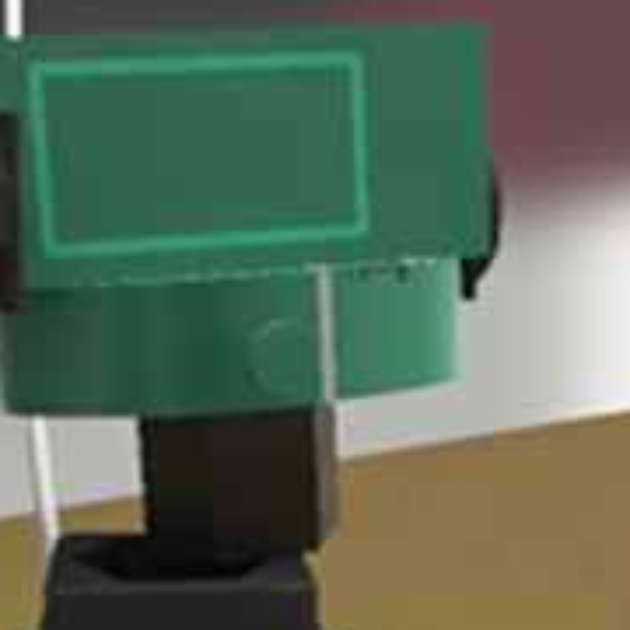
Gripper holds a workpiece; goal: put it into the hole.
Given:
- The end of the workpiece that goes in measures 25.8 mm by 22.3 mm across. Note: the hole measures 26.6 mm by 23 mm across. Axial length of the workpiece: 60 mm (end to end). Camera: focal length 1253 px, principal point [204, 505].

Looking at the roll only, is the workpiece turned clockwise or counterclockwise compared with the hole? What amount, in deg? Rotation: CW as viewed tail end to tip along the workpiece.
11° counterclockwise

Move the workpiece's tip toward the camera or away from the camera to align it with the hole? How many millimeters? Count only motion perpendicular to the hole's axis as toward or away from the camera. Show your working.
Tip at [244, 539], hole at [177, 556]
Gap along the axis ≈ 0.8 mm
Pushed straight in, it lands at [244, 545]
Its miss has a component of 10.4 px away from the camera
Scale that way ≈ 2.0 px/mm
Offset = 10.4 / 2.0 = 5.2 mm
Answer: 5.2 mm toward

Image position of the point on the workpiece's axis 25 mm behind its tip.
[233, 343]

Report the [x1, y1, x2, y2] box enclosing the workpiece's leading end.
[155, 518, 333, 563]

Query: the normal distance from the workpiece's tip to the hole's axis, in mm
10.0
